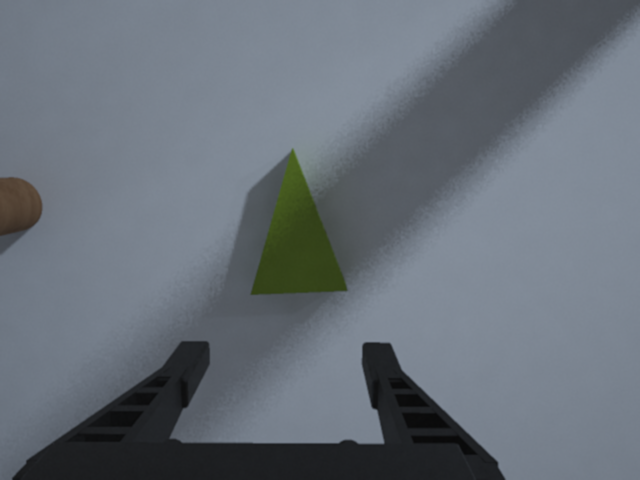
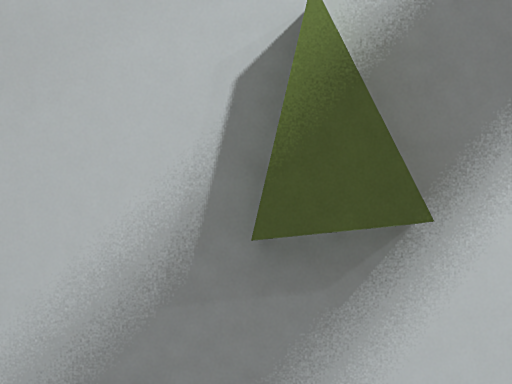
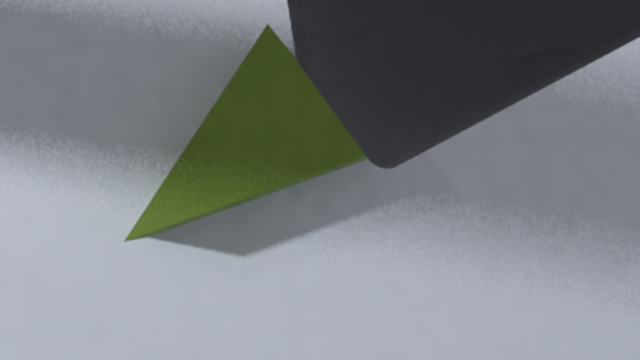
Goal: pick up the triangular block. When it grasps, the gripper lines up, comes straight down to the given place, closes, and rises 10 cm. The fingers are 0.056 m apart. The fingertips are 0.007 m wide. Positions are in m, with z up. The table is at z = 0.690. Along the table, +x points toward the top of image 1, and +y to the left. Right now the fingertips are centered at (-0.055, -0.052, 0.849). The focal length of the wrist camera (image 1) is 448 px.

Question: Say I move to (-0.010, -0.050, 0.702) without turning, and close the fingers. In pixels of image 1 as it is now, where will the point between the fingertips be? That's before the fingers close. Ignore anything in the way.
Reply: (296, 199)

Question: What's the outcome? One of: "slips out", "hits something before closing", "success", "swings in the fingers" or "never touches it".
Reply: success
